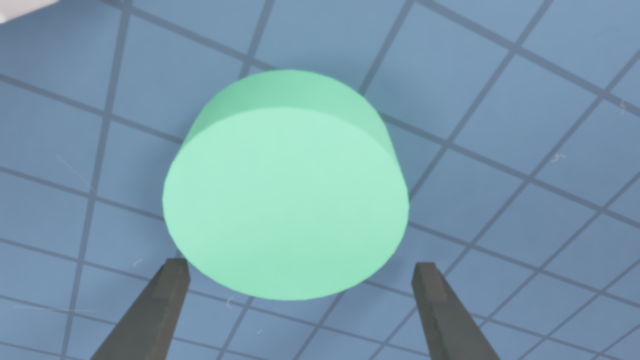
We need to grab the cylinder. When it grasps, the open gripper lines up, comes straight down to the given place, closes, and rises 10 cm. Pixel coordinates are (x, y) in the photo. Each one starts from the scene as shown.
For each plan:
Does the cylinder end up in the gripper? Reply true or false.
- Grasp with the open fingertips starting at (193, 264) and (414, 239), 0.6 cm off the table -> false
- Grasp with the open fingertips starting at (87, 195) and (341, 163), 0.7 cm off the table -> false
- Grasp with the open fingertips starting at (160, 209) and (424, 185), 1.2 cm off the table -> true
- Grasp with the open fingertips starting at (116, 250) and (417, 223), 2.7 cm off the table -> false
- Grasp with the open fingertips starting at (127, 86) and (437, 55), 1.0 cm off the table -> false
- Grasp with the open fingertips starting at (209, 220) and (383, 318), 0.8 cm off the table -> false
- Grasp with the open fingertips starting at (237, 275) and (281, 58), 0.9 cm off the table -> true
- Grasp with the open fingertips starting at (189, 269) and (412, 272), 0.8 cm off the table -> false
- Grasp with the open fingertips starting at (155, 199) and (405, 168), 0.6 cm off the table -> true
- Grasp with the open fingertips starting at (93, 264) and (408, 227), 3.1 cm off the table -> false
